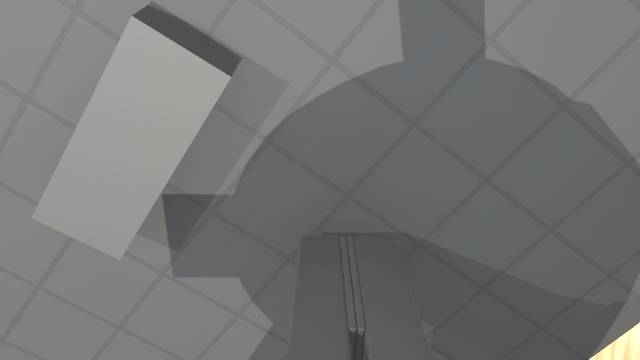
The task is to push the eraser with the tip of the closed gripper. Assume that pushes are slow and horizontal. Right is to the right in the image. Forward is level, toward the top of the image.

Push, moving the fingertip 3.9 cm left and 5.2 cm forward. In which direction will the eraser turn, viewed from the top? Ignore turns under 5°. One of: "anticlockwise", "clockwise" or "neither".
anticlockwise
